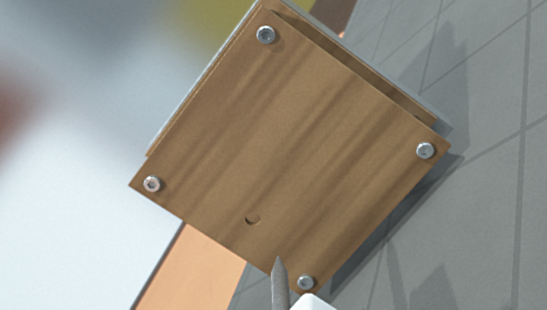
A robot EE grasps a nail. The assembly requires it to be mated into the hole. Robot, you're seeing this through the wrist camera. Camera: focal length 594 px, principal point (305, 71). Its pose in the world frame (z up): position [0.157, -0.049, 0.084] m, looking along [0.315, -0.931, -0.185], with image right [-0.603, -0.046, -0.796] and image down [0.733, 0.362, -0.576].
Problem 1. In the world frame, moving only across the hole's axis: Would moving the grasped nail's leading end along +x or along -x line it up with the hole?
+x

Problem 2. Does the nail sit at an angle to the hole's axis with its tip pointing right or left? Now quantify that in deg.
left, 5.6°

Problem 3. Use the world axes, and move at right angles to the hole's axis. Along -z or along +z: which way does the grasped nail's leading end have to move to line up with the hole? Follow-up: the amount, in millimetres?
+z, 4.3 mm

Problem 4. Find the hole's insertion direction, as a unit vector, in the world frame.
[0.07, -1.00, 0.00]

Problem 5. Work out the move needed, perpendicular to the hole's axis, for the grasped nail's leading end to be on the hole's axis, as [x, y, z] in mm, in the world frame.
[8.8, 0.6, 4.3]

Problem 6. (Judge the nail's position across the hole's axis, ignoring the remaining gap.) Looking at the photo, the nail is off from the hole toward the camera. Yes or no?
Yes

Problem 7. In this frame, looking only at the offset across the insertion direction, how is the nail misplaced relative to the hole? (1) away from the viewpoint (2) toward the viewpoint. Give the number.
2

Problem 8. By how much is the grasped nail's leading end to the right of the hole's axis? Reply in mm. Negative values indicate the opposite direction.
8.2
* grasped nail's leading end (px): (278, 256)
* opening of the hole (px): (253, 219)
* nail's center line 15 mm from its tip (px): (281, 299)
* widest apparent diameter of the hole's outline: 15 px
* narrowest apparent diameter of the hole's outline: 13 px
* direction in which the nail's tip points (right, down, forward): [-0.09, -0.38, 0.92]
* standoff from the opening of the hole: 24.5 mm
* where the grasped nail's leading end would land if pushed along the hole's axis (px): (282, 206)
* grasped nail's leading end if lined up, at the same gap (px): (244, 270)
